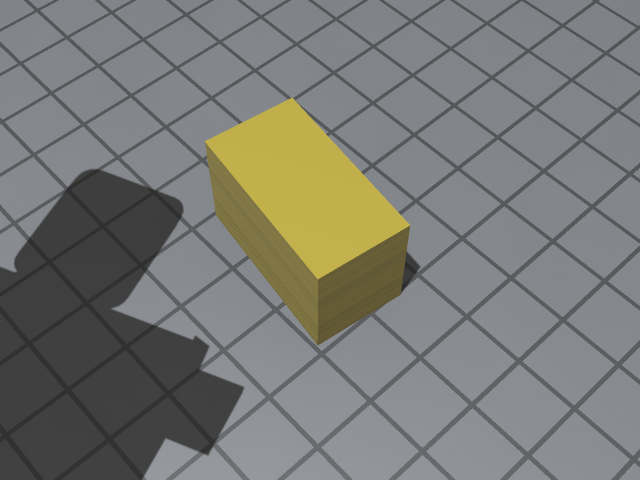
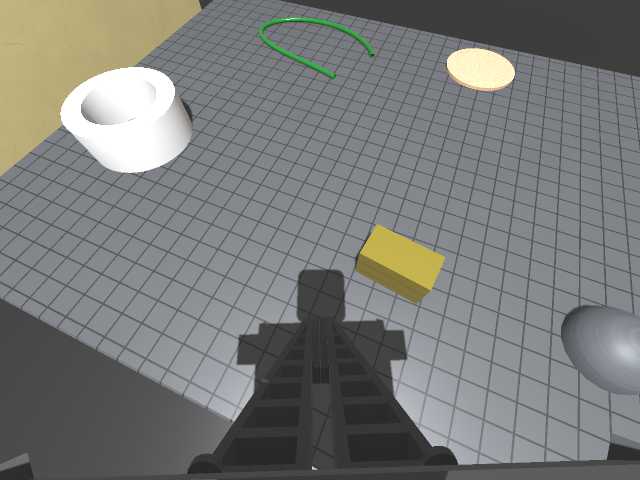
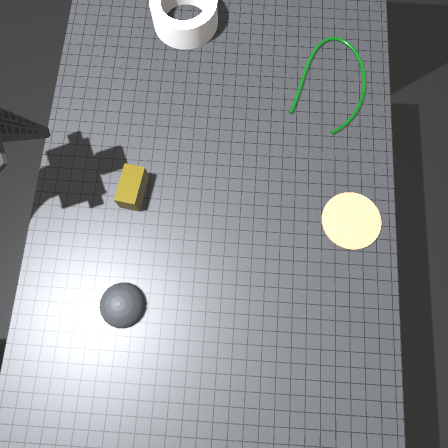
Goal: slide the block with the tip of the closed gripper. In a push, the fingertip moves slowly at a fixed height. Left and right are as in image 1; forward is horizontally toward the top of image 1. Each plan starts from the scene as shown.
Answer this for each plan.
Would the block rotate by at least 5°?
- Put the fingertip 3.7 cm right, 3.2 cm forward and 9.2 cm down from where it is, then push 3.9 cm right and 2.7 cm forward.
Yes.
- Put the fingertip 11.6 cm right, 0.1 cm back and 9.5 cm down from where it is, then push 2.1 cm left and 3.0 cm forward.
No.
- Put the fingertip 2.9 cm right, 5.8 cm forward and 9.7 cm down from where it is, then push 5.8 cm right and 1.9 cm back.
Yes.
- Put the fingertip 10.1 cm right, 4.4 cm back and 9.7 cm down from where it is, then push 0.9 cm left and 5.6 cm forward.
No.
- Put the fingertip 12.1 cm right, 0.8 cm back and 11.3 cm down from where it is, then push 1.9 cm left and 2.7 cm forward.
No.
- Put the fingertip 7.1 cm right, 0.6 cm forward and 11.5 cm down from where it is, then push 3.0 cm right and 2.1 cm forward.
Yes.
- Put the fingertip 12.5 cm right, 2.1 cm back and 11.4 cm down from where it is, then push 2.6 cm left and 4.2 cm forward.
No.
